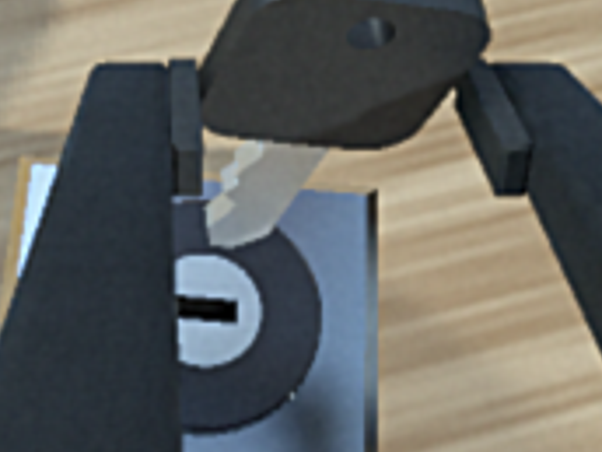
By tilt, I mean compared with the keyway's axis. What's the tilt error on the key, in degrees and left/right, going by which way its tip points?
12° left

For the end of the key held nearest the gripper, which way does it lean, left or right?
right

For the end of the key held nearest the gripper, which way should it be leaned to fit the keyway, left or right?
left

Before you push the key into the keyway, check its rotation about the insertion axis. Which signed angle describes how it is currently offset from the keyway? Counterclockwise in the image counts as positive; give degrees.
+7°

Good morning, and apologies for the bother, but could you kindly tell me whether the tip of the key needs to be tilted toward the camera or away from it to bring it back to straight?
Away
